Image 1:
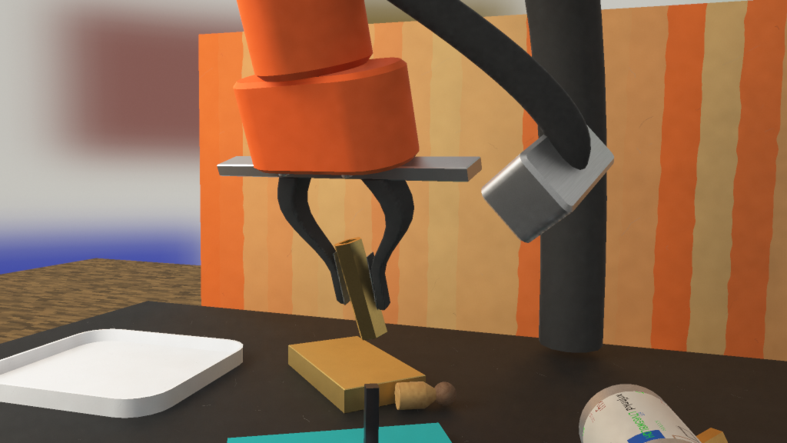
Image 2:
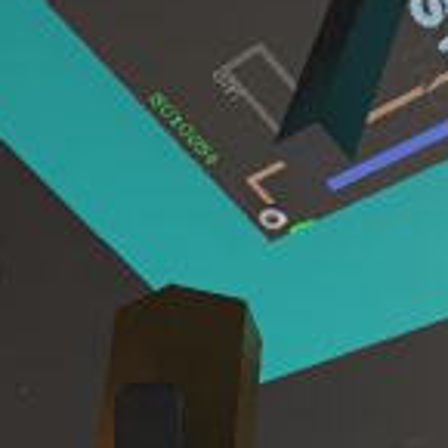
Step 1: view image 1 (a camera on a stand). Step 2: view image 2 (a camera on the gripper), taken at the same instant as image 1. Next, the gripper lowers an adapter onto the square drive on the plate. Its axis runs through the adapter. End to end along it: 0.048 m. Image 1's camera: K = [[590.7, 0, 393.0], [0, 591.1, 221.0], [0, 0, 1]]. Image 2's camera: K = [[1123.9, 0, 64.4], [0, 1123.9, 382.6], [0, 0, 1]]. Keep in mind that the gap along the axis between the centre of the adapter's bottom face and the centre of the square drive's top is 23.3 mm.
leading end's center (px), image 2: (190, 322)
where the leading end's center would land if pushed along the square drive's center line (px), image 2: (252, 170)
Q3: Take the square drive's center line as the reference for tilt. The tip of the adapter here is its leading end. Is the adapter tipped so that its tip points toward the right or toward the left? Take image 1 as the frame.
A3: Its tip points toward the right.
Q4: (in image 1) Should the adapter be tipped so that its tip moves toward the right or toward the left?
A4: Its tip should move toward the left.
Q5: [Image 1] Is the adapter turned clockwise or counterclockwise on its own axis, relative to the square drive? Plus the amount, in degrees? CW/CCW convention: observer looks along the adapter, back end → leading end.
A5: counterclockwise, 29.8°
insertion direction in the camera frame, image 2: [0.35, -0.74, 0.57]
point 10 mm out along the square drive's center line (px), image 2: (288, 219)
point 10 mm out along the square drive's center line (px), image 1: (372, 365)
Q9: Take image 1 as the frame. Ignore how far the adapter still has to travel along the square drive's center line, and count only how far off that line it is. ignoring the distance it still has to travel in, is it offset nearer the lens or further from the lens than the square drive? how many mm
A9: further from the lens, 6.9 mm
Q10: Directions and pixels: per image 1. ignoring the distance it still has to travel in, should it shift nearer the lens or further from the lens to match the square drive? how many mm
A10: nearer the lens, 6.9 mm
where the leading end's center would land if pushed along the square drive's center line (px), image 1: (373, 380)
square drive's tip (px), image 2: (311, 156)
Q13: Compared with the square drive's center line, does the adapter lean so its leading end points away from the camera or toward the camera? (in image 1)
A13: away
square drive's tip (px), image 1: (371, 385)
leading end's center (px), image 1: (373, 334)
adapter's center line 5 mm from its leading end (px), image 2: (185, 367)
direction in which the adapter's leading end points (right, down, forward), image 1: [0.26, 0.96, 0.14]
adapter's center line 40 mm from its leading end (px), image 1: (352, 256)
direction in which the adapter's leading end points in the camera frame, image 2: [0.14, -0.88, 0.45]
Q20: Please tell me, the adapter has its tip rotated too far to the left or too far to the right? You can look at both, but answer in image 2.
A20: Too far to the left.
